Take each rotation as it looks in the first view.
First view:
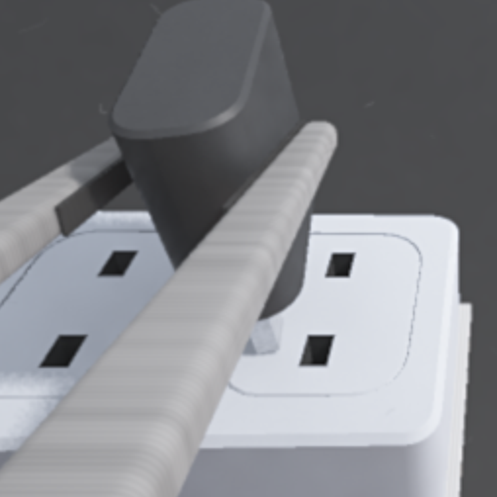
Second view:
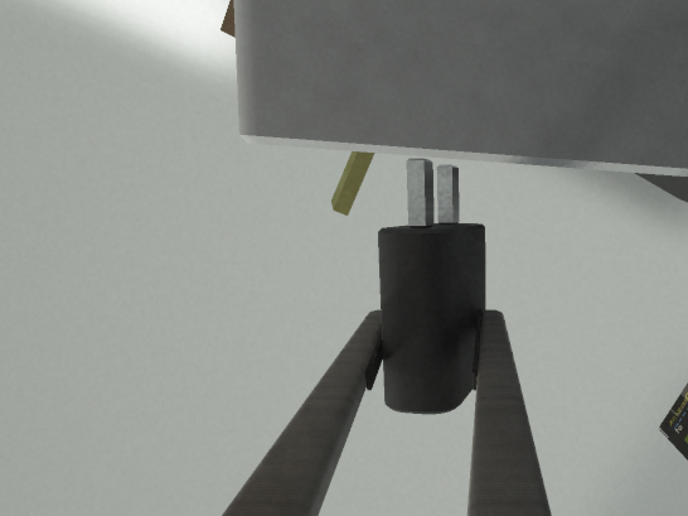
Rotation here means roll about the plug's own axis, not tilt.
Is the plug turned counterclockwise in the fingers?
Yes
